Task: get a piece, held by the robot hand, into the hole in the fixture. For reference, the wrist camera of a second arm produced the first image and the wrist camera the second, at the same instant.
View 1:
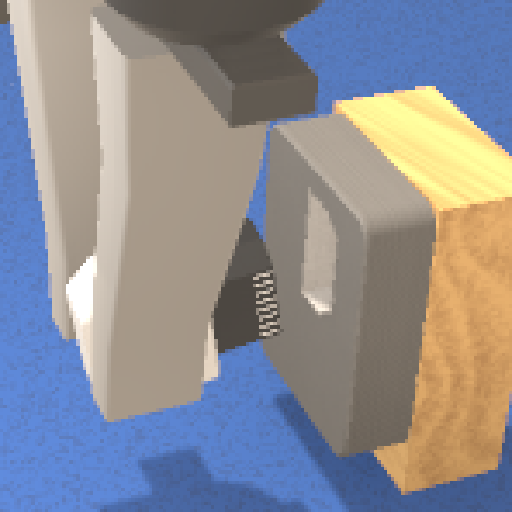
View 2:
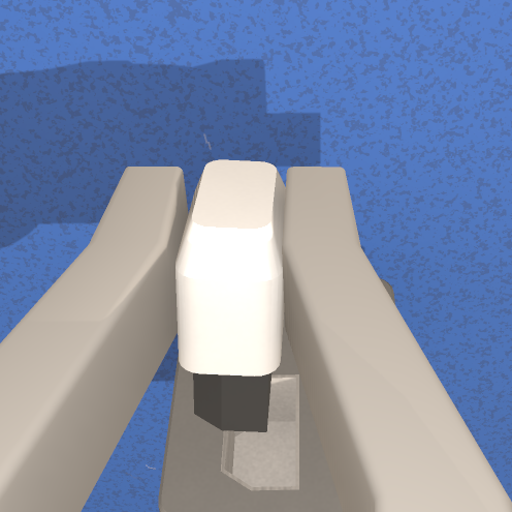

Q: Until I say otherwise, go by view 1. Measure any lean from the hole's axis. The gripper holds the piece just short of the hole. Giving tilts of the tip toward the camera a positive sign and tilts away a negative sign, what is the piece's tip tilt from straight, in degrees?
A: +9°
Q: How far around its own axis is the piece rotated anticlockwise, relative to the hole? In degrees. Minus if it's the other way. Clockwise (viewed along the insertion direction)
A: -2
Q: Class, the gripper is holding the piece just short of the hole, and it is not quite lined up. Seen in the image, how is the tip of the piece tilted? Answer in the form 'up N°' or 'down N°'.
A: up 6°
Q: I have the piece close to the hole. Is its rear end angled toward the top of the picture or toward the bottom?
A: Bottom
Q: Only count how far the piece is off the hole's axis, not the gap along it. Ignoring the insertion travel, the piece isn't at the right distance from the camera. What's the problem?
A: It's too close to the camera.
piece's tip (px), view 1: (266, 282)
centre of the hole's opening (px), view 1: (319, 259)
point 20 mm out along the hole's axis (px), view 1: (222, 279)
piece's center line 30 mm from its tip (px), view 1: (113, 331)
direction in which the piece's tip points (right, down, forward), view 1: [0.94, -0.30, 0.18]
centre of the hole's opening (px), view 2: (261, 429)
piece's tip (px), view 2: (235, 383)
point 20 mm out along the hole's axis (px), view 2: (255, 353)
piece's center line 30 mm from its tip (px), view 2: (236, 227)
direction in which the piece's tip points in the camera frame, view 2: [-0.05, 0.87, 0.49]
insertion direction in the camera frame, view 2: [0.01, 0.77, 0.64]
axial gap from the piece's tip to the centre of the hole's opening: 12.7 mm
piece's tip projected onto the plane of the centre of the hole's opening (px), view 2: (240, 430)
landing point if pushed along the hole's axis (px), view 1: (328, 269)
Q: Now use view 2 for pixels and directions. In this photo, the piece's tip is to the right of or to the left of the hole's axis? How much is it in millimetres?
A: left, 3.7 mm
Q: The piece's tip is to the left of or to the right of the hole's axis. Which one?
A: left
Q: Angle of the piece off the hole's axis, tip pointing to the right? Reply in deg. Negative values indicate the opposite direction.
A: -4
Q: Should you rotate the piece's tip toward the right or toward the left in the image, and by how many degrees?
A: Toward the right, 4°
